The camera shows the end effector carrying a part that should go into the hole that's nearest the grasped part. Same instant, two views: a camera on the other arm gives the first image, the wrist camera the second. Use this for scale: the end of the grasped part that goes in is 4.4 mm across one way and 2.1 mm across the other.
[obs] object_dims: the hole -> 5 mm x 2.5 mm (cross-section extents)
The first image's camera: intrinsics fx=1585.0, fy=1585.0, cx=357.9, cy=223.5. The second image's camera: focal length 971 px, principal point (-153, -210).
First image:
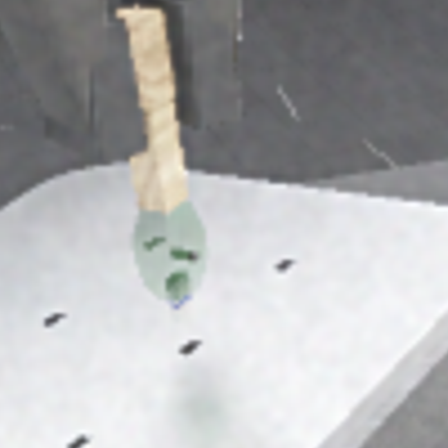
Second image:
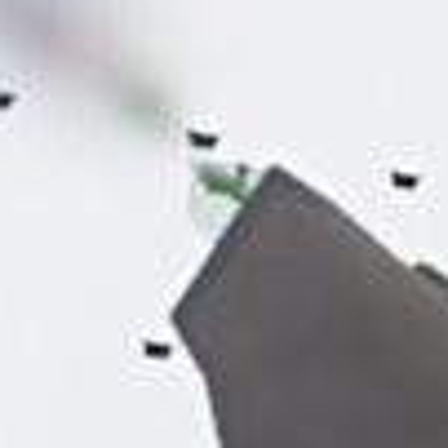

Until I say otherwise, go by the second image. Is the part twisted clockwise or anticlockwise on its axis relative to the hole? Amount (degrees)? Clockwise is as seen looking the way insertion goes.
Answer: Hard to tell from this view: somewhere between 3° clockwise and 31° anticlockwise. I'd look again from closer, or from another side.
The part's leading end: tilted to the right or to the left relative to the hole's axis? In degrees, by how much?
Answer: Right, 1°
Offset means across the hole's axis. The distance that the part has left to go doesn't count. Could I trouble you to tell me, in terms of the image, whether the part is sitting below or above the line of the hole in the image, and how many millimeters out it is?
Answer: Below, 2 mm
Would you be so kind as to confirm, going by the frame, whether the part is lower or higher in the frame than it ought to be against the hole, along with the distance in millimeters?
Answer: Lower, 2 mm
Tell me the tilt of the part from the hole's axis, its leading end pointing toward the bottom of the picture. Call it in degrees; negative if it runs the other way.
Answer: 2
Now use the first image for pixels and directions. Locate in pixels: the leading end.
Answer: (182, 318)
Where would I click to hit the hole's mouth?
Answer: (189, 347)
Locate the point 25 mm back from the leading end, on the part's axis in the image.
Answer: (159, 182)
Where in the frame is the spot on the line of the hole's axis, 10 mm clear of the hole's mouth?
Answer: (178, 294)
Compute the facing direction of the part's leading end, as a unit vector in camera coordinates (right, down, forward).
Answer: [0.10, 0.89, 0.44]
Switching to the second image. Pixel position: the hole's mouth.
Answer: (203, 141)
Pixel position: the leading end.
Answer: (198, 164)
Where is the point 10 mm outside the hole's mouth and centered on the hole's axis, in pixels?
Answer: (234, 171)
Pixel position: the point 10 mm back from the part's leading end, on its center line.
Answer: (229, 195)
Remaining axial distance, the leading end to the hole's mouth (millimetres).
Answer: 4 mm
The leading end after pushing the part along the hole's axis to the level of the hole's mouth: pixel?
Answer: (187, 152)
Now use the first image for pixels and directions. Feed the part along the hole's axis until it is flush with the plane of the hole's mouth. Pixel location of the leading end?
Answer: (186, 339)
